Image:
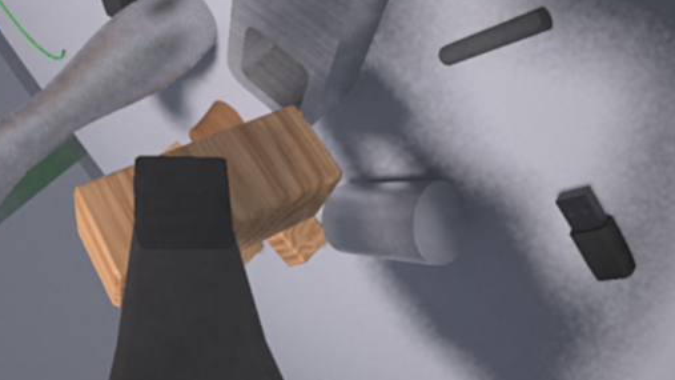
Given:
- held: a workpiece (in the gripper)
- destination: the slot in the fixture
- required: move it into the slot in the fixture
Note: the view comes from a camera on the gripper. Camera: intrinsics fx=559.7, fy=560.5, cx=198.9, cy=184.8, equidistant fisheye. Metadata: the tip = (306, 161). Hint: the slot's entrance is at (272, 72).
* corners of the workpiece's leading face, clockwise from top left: (295, 105), (343, 172), (315, 212), (274, 151)
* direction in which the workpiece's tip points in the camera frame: [0.87, -0.36, 0.35]
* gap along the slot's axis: 32.4 mm
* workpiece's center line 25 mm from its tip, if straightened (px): (235, 227)
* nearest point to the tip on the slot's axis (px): (202, 129)
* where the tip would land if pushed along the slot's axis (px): (380, 89)
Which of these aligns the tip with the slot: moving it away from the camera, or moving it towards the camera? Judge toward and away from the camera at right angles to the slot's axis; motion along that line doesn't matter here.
away
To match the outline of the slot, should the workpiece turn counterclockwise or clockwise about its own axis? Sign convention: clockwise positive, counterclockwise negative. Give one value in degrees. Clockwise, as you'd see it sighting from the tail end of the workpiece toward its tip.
-1.7
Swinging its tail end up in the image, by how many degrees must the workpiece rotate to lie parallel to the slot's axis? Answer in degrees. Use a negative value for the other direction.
-17.2
